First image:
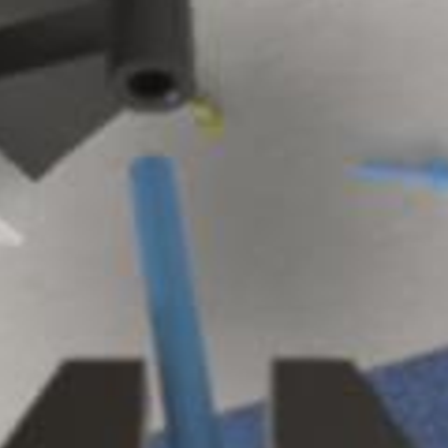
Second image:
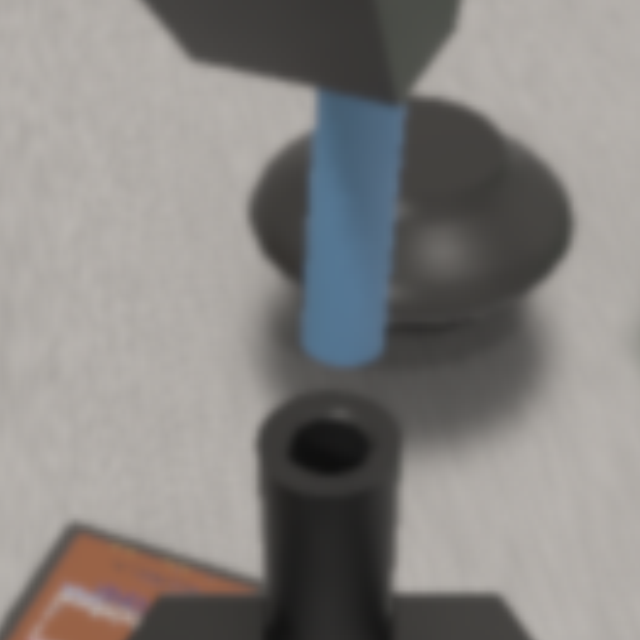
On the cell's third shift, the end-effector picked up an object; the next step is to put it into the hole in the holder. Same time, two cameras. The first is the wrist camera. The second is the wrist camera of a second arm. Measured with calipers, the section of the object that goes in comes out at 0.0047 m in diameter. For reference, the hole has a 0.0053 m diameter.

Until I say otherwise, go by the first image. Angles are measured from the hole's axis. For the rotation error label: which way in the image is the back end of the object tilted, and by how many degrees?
Right, 6.1°

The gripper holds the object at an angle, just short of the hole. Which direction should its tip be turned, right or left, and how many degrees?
Right, 6.1 degrees

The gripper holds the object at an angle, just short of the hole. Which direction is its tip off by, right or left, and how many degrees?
Left, 6.1 degrees

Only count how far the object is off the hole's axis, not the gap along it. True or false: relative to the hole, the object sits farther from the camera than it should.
True
